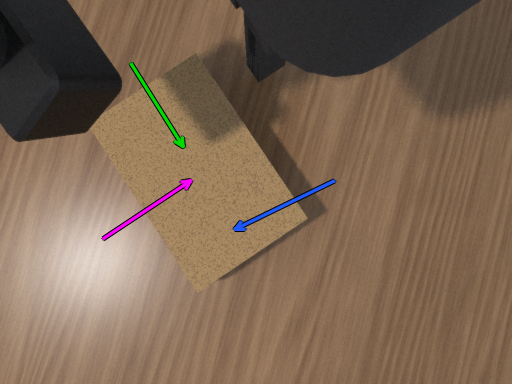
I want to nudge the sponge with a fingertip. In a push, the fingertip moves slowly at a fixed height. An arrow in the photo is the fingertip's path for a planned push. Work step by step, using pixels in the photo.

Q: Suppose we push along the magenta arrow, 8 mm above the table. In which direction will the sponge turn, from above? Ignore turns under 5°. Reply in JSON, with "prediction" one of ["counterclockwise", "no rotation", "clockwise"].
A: Center of mass: (200, 173)
Path: (103, 238) to (190, 180)
Looking along the push, its line passes 1 mm left of the center of mass.
That leaves almost no lever to turn it.
Answer: {"prediction": "no rotation"}
